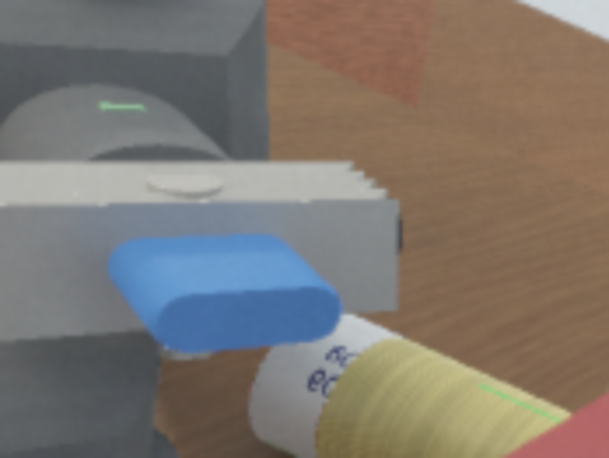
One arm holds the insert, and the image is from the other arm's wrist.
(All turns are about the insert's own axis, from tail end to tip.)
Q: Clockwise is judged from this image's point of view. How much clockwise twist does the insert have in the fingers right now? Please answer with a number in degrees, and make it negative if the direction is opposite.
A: -7
